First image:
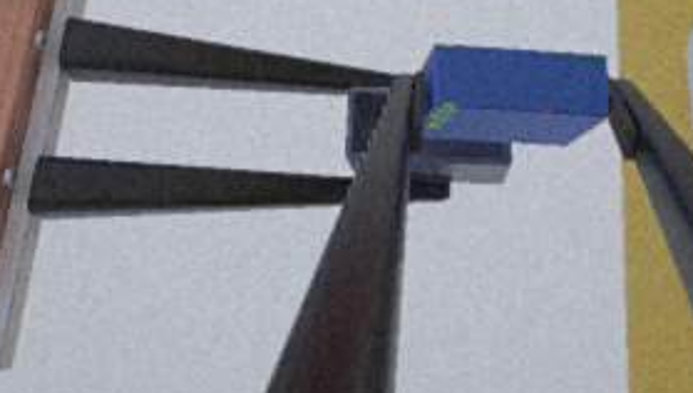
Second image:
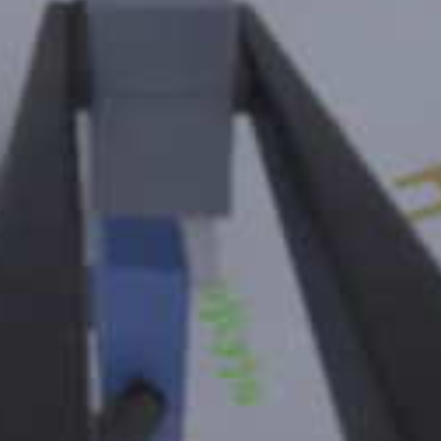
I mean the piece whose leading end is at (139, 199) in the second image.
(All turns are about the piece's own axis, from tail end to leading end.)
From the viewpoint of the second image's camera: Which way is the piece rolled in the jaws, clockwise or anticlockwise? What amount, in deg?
0.1° anticlockwise
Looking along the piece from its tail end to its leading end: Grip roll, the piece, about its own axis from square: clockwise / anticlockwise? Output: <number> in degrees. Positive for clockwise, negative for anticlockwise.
+0.1
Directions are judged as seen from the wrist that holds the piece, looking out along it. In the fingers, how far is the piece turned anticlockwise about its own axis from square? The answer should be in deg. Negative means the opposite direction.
-0.1
